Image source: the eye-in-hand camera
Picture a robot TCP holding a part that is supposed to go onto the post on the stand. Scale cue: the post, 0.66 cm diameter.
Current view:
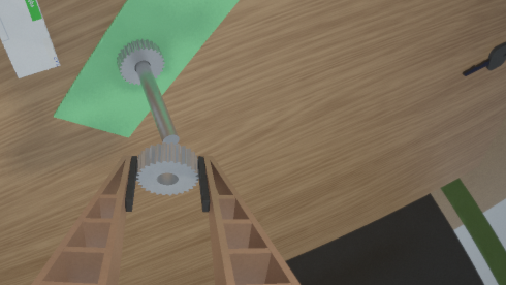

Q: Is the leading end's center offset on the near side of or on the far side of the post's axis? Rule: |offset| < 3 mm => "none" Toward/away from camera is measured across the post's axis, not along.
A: near side
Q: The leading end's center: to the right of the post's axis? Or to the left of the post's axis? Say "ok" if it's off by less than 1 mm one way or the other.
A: left
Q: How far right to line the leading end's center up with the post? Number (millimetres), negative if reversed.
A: 3.7
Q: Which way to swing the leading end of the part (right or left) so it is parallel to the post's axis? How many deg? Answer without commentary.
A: 16.1 degrees left
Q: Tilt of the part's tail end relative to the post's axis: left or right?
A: left
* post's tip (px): (171, 140)
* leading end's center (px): (167, 161)
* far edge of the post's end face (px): (172, 146)
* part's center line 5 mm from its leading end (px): (167, 173)
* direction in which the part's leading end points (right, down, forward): [0.02, -0.81, 0.58]
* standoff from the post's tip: 13.7 mm
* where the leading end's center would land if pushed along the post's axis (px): (157, 133)
